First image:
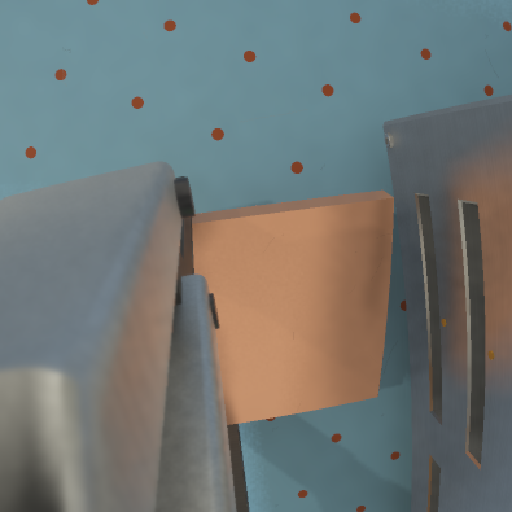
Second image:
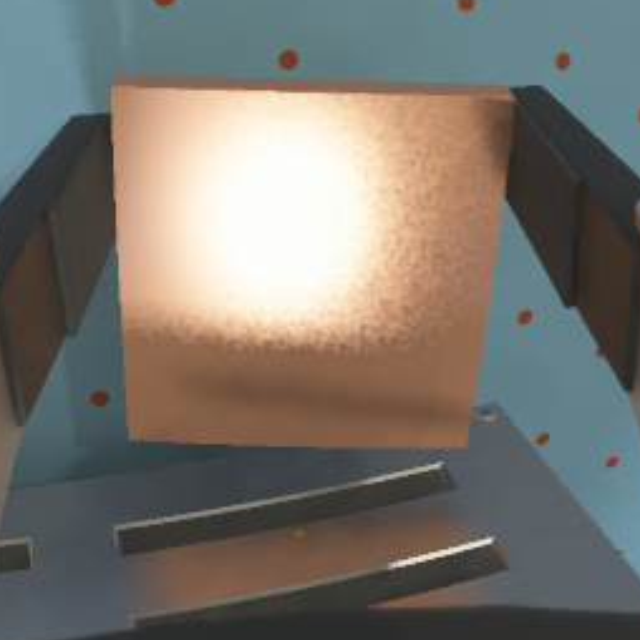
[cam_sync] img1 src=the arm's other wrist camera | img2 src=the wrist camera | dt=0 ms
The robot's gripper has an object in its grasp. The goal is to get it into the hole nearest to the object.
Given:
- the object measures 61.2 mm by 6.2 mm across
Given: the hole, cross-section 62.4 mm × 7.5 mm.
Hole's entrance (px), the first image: (432, 314)
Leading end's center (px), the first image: (383, 302)
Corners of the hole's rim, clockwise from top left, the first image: (415, 195), (427, 197), (440, 422), (430, 410)
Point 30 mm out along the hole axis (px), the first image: (325, 338)
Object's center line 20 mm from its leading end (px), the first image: (313, 315)
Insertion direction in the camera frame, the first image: [0.98, -0.18, -0.06]
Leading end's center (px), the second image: (298, 436)
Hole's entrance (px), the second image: (288, 510)
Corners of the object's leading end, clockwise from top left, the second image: (133, 419), (461, 427), (465, 448), (128, 440)
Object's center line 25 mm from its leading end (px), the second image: (303, 323)
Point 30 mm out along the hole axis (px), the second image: (281, 375)
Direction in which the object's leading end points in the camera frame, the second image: [-0.01, 0.93, 0.36]
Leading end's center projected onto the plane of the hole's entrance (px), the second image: (300, 485)
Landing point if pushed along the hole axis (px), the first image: (421, 294)
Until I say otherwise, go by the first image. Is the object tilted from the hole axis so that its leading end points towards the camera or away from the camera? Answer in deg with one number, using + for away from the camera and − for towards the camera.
+5
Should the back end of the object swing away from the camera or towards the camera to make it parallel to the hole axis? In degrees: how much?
5 degrees away
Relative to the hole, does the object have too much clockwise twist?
Yes.
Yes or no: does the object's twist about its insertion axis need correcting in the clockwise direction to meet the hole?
No
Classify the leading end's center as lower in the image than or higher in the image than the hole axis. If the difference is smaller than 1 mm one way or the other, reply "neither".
Higher
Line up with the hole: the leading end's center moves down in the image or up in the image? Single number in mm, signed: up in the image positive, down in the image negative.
-6.0
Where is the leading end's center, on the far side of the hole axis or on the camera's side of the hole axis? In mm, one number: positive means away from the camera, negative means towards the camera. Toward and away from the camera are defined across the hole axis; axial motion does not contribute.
+4.9
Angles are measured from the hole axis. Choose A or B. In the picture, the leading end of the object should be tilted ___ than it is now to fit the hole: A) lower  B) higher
B
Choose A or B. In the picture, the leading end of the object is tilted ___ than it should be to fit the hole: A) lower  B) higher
A
